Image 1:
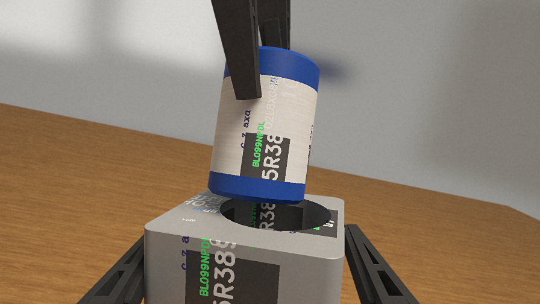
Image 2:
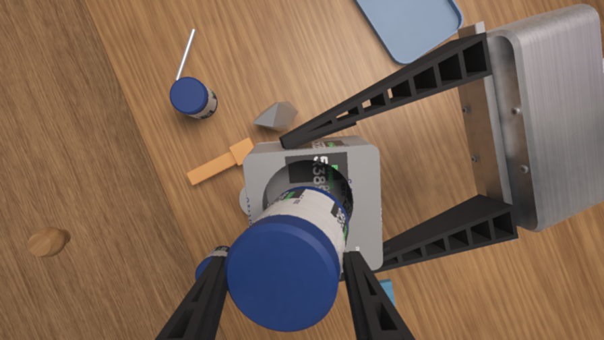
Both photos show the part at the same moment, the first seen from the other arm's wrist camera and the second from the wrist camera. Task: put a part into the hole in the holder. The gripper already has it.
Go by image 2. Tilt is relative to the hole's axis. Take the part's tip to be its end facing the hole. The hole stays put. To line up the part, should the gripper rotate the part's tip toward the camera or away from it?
Rotate the tip 2° toward the camera.
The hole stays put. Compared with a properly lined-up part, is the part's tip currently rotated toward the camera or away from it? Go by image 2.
The tip is rotated 2° away from the camera.
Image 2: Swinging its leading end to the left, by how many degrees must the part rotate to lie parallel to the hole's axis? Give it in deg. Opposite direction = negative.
12
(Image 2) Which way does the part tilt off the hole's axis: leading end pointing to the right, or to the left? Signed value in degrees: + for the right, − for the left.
12
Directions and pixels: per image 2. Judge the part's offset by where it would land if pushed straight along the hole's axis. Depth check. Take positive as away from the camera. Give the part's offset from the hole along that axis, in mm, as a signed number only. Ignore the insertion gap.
+9.1
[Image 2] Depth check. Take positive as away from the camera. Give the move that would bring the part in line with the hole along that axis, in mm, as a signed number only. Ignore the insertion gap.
-9.1
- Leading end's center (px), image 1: [255, 197]
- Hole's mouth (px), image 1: [275, 209]
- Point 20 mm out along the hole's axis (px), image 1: [278, 162]
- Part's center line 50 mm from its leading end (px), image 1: [271, 81]
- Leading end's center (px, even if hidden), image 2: [308, 224]
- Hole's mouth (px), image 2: [307, 204]
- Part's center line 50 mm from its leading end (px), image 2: [283, 271]
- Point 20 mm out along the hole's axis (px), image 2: [309, 218]
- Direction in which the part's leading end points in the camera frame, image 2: [0.20, -0.19, 0.96]
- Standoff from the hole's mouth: 4.0 mm
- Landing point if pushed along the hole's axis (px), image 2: [308, 222]
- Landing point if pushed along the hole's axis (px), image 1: [254, 206]
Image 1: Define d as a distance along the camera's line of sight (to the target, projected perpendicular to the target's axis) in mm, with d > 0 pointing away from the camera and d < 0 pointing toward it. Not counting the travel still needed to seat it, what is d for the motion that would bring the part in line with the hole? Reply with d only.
-2.6
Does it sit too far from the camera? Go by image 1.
Yes.
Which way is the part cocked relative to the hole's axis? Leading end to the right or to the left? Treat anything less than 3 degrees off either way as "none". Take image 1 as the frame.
Left
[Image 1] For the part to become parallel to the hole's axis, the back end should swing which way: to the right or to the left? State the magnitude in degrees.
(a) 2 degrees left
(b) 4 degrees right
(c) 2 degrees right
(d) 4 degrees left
d
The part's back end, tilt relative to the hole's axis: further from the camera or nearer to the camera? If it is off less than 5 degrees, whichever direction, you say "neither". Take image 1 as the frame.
Further
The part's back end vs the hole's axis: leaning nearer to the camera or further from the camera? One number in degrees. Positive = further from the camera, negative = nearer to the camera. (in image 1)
11
